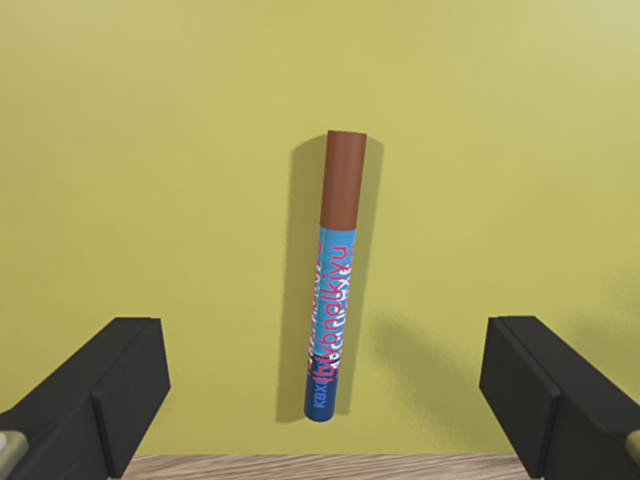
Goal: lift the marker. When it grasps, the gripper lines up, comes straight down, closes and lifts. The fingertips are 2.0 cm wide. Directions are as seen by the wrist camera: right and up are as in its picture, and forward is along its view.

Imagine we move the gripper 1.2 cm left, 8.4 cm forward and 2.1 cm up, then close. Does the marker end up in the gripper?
Yes

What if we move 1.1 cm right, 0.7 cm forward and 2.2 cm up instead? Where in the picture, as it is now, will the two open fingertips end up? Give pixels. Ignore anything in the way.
[217, 260] and [511, 258]

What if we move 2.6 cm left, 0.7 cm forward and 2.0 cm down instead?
[76, 423] and [370, 423]

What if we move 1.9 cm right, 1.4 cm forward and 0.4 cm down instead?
[255, 354] and [529, 353]

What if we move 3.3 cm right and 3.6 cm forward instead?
[309, 322] and [538, 321]
